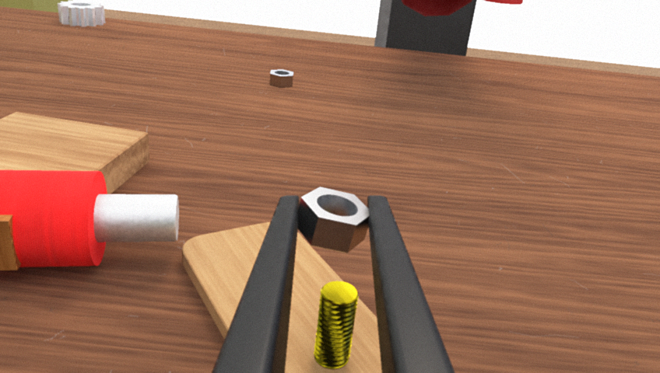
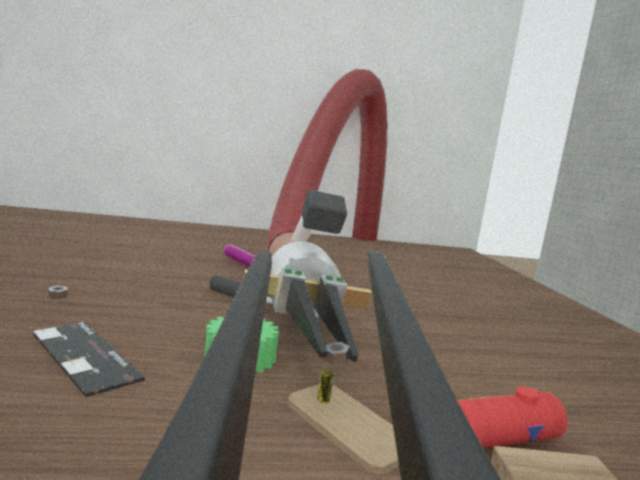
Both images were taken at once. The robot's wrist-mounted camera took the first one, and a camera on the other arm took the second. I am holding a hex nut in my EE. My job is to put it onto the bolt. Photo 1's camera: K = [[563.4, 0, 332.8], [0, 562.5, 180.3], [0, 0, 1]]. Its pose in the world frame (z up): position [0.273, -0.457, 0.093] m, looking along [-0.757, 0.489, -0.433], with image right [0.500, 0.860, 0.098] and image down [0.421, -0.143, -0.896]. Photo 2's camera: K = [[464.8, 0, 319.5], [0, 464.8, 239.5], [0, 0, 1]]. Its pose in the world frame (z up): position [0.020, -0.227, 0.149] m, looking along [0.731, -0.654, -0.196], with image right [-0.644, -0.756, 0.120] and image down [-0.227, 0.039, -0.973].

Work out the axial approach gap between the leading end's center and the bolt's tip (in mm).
11

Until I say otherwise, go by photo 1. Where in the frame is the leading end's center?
(329, 233)

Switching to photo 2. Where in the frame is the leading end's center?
(337, 358)

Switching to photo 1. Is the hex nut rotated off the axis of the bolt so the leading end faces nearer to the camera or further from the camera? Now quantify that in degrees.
1° nearer

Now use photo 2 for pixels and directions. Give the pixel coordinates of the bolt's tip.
(327, 372)

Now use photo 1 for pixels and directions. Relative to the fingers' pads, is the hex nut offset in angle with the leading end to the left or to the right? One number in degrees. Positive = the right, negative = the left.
-14

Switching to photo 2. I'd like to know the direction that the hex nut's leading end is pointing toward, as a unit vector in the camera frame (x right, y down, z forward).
[0.02, 0.97, 0.23]

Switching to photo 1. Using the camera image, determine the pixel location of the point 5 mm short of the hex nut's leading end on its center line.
(335, 212)

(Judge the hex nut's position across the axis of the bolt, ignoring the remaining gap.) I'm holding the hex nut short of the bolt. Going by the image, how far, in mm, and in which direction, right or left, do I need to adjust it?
4 mm, right

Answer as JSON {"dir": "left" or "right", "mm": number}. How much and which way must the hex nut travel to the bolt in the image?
{"dir": "right", "mm": 4}

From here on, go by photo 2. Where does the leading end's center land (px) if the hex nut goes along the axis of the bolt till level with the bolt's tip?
(334, 376)

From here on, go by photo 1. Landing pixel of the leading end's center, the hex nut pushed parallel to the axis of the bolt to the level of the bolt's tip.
(324, 276)

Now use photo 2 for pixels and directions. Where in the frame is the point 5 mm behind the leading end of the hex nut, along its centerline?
(336, 350)

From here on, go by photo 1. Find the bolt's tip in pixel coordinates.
(339, 291)

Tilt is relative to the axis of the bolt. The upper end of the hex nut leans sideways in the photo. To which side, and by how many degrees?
Right, 8°

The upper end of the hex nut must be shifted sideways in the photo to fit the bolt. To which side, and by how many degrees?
Left, 8°

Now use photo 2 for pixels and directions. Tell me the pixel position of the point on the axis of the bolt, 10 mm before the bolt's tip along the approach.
(329, 356)

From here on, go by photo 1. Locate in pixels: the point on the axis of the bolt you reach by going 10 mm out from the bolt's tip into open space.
(344, 250)

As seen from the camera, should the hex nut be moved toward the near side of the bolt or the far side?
near

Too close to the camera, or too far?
Too far.
